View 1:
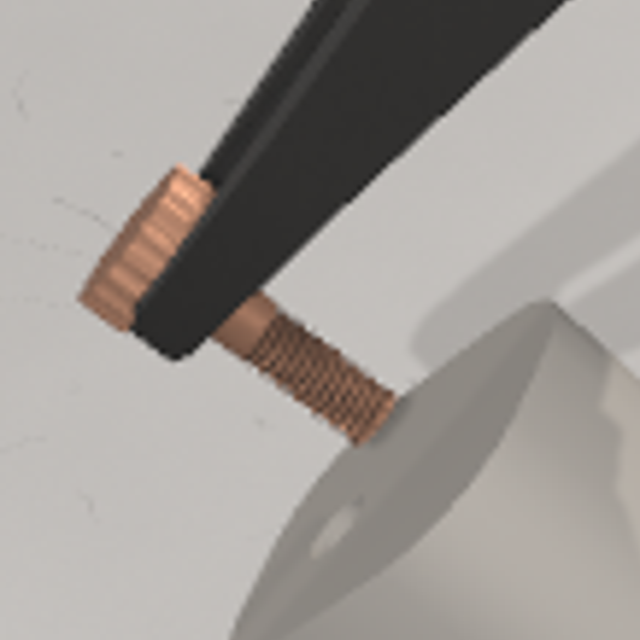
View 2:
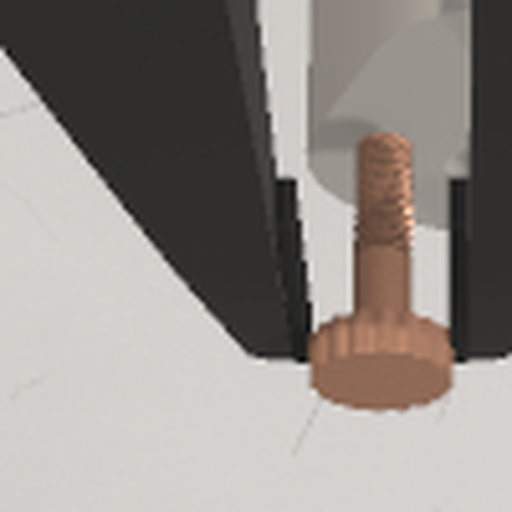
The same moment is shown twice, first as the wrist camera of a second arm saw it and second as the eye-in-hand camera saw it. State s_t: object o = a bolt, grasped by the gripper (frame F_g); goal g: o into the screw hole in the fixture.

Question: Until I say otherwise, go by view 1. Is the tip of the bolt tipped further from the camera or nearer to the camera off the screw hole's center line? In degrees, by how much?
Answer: 1.1° nearer
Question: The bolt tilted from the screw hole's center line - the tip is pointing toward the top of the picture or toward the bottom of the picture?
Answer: Up
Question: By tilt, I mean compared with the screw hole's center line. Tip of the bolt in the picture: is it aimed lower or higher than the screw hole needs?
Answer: higher
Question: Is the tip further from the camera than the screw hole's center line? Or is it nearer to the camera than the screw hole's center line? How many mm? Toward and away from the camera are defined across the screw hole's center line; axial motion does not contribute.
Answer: 6 mm further
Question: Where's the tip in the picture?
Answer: [376, 421]
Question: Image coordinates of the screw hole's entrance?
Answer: [336, 528]
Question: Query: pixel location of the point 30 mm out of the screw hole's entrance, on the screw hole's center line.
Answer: [4, 254]
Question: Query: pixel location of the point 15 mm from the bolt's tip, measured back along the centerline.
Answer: [211, 296]
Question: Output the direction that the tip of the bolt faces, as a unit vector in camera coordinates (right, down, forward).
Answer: [0.78, 0.56, 0.28]
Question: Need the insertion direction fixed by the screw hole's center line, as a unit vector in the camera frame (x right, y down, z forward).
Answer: [0.75, 0.59, 0.31]
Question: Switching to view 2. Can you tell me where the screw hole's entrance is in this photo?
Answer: [476, 166]
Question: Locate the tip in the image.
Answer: [384, 146]
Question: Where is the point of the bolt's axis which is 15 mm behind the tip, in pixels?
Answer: [382, 302]
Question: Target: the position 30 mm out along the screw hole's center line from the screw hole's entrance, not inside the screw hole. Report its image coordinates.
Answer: [477, 472]
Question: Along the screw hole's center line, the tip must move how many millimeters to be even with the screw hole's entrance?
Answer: 1 mm
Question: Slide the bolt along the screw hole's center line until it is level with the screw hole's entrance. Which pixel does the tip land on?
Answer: [384, 132]
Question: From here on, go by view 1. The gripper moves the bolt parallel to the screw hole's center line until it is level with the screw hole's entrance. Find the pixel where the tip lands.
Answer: [390, 433]
